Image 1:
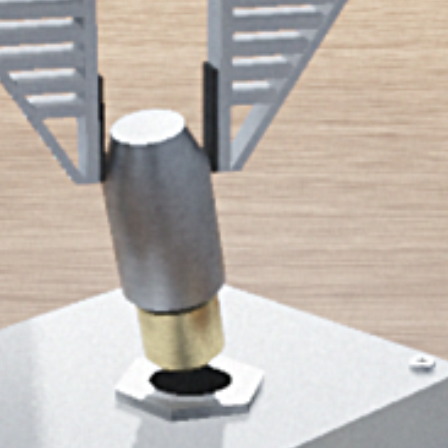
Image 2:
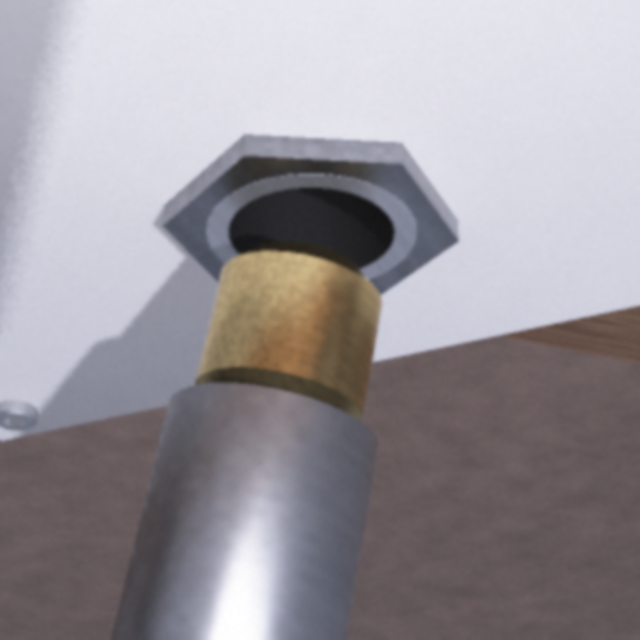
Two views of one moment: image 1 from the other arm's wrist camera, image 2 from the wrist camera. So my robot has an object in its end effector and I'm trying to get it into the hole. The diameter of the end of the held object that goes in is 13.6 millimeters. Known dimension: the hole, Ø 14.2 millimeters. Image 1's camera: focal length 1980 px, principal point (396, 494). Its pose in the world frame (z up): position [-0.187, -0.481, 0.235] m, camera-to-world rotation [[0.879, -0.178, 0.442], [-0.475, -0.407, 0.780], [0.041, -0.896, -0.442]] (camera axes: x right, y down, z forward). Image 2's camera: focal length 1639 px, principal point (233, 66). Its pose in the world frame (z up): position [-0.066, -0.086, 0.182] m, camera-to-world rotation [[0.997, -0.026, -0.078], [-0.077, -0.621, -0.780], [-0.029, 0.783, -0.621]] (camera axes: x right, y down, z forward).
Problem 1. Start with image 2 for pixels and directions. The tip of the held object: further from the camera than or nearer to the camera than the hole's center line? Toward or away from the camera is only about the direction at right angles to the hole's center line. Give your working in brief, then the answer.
Image 2: leading end at (305, 268), hole at (311, 233)
Image 1: leading end at (186, 357), hole at (190, 379)
Let g be the gap along the axis, d the offset away from image 2's camera, and s the offset to the right in image 2
s ≈ -0.5 mm
In image 2 it looks 2.8 mm out along the axis: 0.84 g + 0.54 d = 2.8
In image 1 it looks 3.7 mm out along the axis: 0.92 g - 0.37 d + 0.14 s = 3.7
Solving: g = 3.8 mm, d = -0.7 mm
So: nearer
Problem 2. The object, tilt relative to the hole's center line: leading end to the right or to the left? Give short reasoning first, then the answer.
Leading end at (305, 268)
20 mm back along its center line: (257, 500)
If it were straight, that would be at (305, 495)
The difference has a component of 48.6 px to the left
At about 13.13 px/mm, that's 48.6 / 13.13 = 3.7 mm
Its tail end leans asin(3.7 / 20) = 11° that way, so its leading end points to the right
So: right
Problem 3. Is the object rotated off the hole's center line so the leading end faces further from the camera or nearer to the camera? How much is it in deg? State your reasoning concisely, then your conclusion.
If it were straight, the object would be seen about 59° from end-on
It's seen about 65° from end-on
Its tail end leans 65 - 59 = 6° further from the camera, so its leading end points nearer to the camera
So: 6° nearer
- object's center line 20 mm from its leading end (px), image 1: (168, 249)
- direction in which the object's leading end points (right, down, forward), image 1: [0.08, 0.80, 0.59]
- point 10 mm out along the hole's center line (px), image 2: (311, 338)
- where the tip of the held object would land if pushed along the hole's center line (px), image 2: (305, 229)
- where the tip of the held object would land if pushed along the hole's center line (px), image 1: (186, 378)
